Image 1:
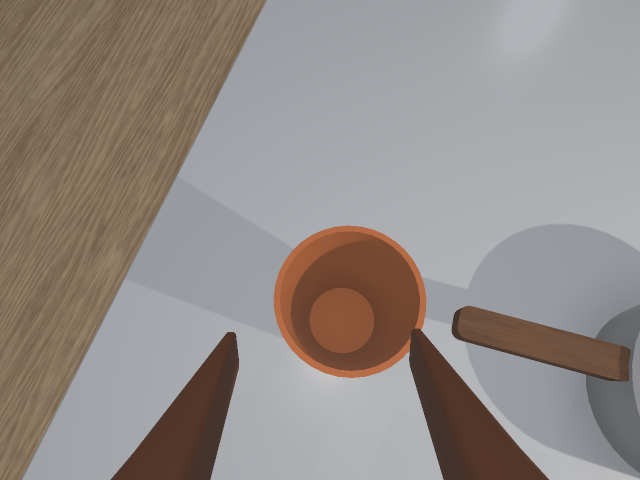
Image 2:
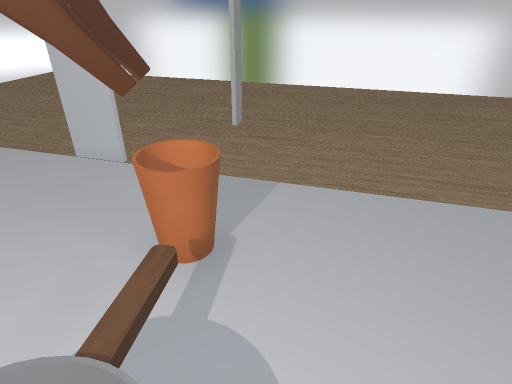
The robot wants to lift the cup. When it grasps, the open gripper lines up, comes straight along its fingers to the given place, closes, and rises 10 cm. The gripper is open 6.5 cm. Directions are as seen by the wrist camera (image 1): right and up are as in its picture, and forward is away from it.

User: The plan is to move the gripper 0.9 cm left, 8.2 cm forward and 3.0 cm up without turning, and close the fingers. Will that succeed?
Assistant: Yes

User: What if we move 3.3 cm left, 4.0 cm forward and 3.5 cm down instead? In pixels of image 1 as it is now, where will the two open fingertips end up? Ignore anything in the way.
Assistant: (184, 399) and (322, 397)

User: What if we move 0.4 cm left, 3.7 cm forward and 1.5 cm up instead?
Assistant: (245, 296) and (384, 293)

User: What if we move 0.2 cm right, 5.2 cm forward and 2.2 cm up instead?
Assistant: (262, 277) and (391, 275)

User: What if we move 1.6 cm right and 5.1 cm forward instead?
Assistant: (289, 321) and (419, 319)

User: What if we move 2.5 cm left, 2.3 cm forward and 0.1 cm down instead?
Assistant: (189, 336) and (340, 333)

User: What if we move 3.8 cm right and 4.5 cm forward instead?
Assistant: (334, 324) and (468, 321)

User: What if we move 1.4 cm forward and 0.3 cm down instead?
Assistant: (244, 346) and (402, 343)

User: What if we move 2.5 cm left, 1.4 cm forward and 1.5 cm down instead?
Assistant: (182, 376) and (340, 374)
